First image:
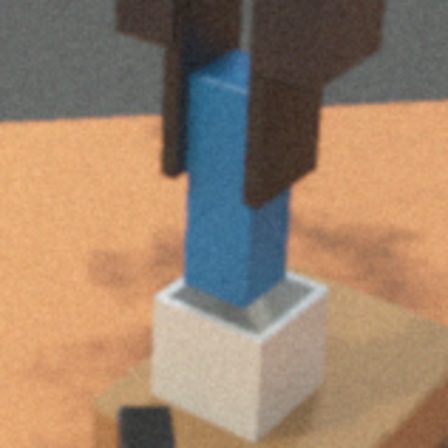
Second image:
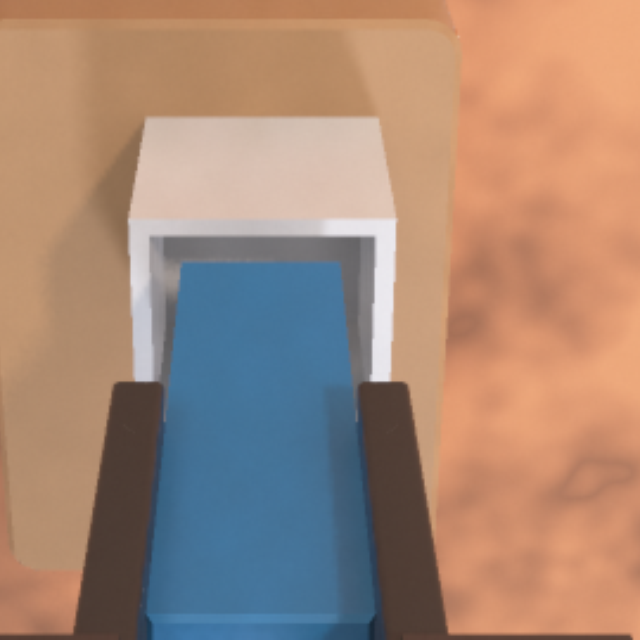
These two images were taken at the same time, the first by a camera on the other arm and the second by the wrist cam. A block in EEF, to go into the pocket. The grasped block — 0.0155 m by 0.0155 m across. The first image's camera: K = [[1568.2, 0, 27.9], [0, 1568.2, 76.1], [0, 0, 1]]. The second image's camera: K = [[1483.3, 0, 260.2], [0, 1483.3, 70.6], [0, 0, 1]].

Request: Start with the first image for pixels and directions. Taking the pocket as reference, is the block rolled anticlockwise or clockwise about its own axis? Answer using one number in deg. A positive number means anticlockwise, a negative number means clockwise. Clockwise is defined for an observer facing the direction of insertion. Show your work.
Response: Across its tip, its midline runs from (205, 270) to (264, 294)
Matched to the pocket, that would run from (205, 270) to (264, 294)
So it's rolled about 0°
=> 0

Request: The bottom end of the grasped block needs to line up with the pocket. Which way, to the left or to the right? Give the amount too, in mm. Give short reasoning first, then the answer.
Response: Tip at (234, 282), pocket at (242, 292)
Gap along the axis ≈ 4.4 mm
Pushed straight in, it lands at (233, 300)
Its miss has a component of 8.2 px to the left
Scale that way ≈ 4.74 px/mm
Offset = 8.2 / 4.74 = 1.7 mm
=> right, 1.7 mm

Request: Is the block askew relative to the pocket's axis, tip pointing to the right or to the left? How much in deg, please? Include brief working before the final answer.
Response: Tip at (234, 282)
30 mm back along its center line: (241, 156)
If it were straight, that would be at (241, 156)
The difference has a component of 0.4 px to the left
At about 4.97 px/mm, that's 0.4 / 4.97 = 0.1 mm
Its tail end leans asin(0.1 / 30) = 0° that way
=> 0 deg

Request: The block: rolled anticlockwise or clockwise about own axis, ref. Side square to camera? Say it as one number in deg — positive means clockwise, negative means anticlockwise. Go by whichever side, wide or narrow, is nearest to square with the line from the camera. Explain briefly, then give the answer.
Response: Across its tip, its midline runs from (205, 270) to (264, 294)
Square to the camera, that would run from (199, 279) to (269, 284)
So it's rolled about 32° clockwise
=> 32

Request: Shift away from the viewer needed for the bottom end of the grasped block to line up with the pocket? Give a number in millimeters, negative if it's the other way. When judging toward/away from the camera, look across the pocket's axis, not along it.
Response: 3.1

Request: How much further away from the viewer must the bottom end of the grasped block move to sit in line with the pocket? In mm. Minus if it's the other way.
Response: 3.1

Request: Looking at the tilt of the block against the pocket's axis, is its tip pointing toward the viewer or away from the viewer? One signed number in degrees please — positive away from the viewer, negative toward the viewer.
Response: 0
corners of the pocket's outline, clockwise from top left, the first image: (167, 296), (227, 253), (316, 288), (258, 335)
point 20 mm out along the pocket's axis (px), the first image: (246, 211)
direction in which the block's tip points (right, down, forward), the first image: [0.01, 0.91, 0.42]
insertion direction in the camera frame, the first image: [0.01, 0.91, 0.42]
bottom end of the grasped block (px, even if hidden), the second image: (260, 327)
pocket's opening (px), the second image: (262, 333)
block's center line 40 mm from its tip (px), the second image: (260, 612)
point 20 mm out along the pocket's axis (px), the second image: (262, 453)
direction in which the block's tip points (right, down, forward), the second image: [0.00, -0.38, 0.93]
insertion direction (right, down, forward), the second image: [0.00, -0.38, 0.92]
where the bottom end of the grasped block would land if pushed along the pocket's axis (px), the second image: (260, 304)

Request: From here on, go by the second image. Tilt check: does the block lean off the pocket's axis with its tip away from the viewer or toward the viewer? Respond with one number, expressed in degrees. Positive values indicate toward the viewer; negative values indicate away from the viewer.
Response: 0

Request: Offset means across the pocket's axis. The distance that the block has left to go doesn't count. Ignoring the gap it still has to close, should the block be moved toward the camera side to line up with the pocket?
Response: No

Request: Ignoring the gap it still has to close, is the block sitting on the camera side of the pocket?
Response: Yes
